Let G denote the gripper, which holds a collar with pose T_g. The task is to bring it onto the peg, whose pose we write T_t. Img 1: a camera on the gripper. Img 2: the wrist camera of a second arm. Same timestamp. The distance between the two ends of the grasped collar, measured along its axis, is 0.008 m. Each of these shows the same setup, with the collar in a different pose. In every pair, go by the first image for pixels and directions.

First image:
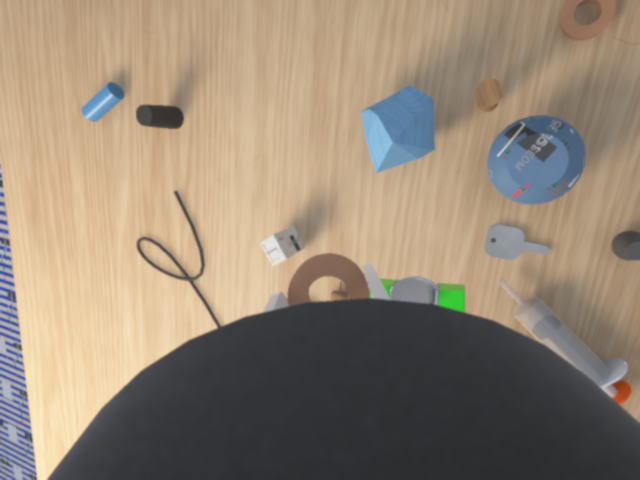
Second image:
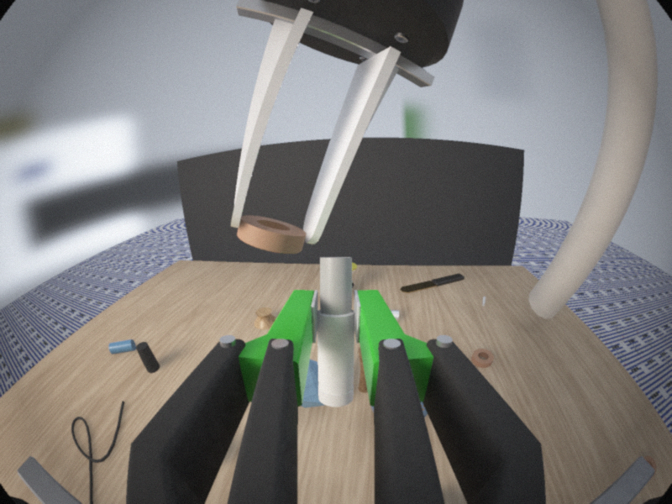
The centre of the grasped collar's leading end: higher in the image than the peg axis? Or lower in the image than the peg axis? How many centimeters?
0.17 cm higher
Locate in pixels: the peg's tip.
(409, 296)
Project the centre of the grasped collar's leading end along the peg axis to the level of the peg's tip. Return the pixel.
(334, 291)
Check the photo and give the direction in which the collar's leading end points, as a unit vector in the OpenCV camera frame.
[0.04, -0.11, 0.99]

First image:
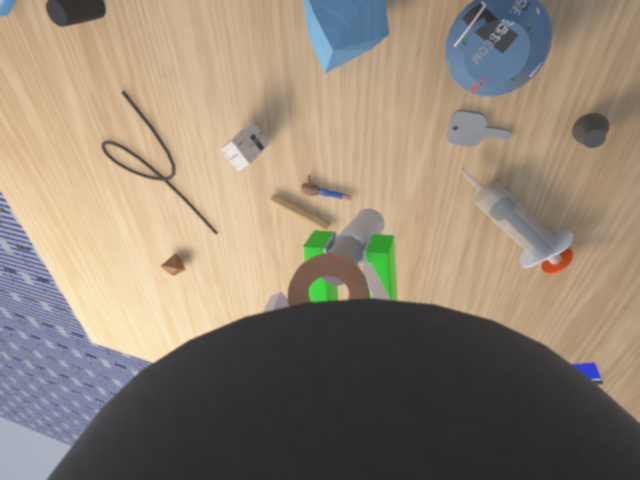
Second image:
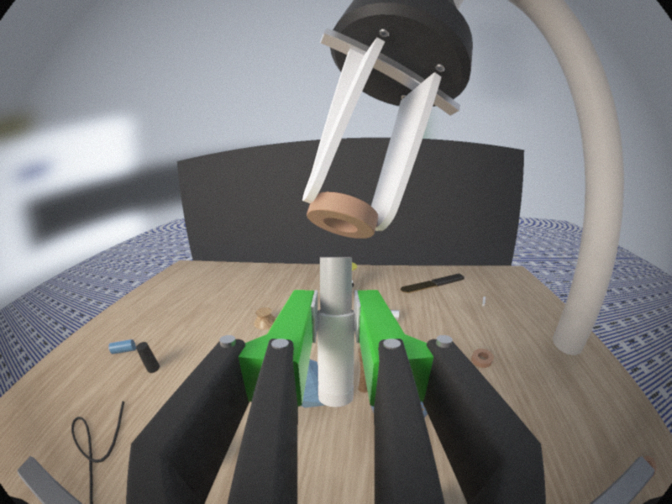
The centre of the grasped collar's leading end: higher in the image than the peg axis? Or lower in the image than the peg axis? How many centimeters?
0.30 cm lower
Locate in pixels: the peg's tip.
(334, 270)
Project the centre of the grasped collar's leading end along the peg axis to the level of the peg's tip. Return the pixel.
(338, 277)
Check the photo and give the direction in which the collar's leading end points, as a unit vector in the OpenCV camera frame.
[0.04, -0.11, 0.99]

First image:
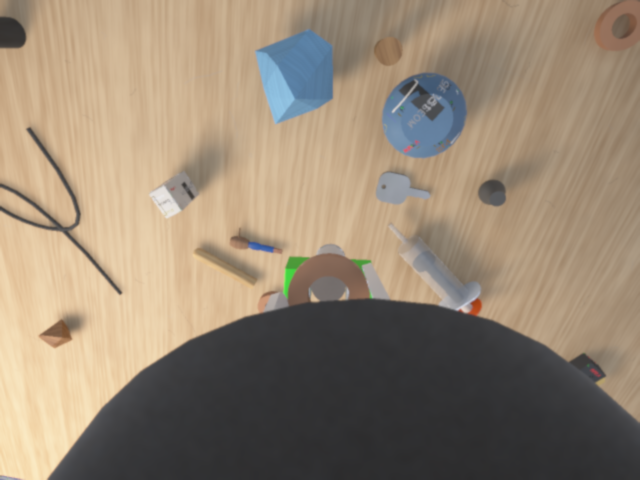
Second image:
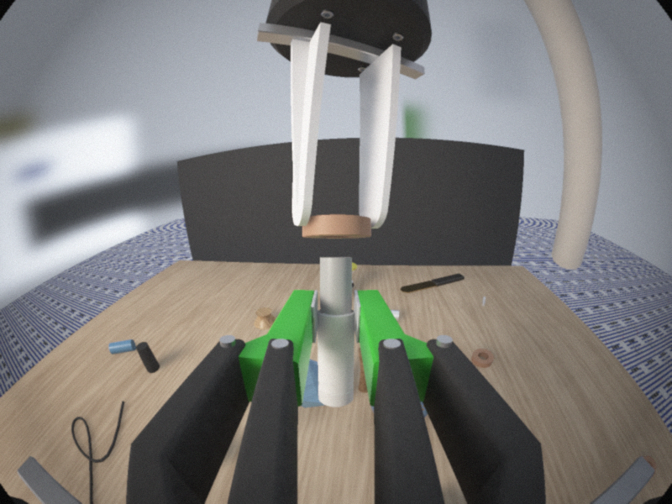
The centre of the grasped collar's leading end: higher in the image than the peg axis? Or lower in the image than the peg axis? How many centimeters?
0.02 cm lower
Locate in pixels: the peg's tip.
(328, 285)
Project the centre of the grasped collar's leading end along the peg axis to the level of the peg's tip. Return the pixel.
(329, 286)
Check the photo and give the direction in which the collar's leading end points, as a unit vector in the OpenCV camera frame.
[0.04, -0.11, 0.99]
